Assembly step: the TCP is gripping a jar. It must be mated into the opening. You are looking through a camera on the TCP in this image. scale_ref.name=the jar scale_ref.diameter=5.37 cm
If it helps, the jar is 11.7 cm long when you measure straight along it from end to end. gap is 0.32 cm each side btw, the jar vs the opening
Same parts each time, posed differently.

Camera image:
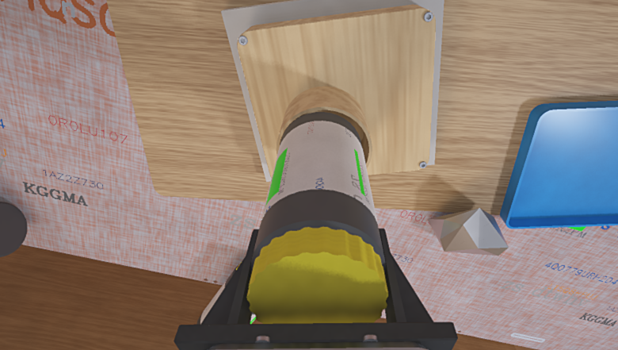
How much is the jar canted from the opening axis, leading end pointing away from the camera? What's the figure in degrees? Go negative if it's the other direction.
0

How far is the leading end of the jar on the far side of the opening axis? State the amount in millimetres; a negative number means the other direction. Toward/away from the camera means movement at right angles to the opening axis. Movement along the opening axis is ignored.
-2.9

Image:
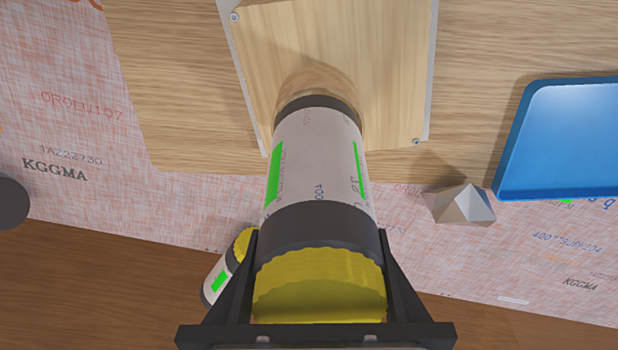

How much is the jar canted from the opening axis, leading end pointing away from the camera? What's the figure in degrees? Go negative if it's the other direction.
-5

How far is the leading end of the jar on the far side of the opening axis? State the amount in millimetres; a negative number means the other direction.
-8.2

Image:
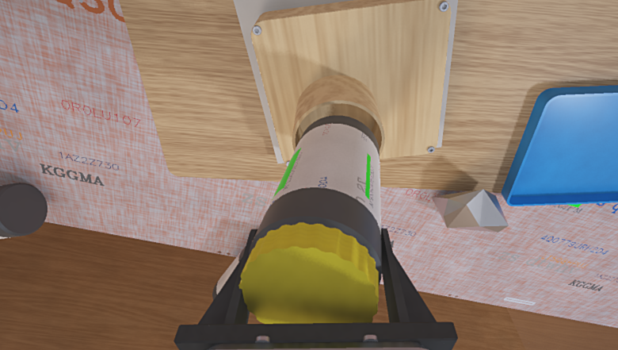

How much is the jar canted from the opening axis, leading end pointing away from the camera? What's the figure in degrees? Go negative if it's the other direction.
9

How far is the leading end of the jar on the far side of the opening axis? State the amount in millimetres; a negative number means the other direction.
0.0

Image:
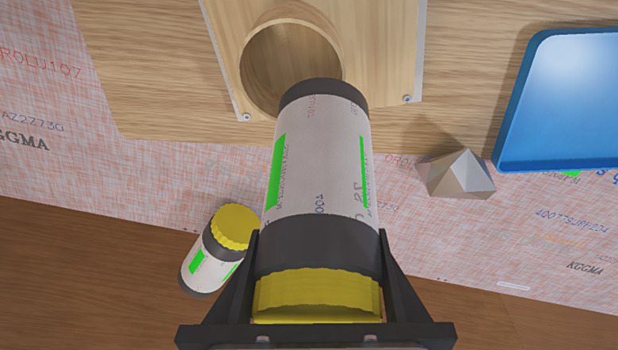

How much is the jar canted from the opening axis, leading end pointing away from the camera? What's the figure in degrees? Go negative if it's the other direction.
-15

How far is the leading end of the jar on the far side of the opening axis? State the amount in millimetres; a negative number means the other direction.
15.6

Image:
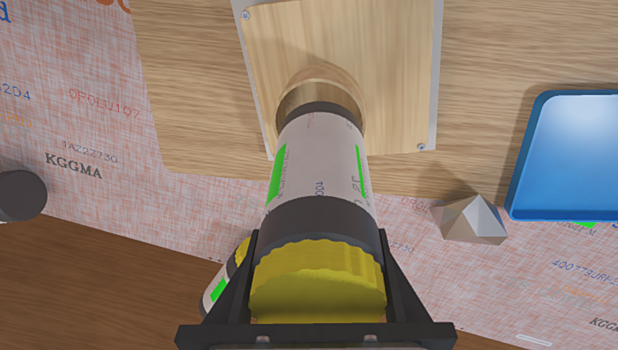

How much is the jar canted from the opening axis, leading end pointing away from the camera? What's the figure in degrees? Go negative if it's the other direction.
-6

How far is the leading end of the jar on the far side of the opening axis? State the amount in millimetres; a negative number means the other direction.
1.0
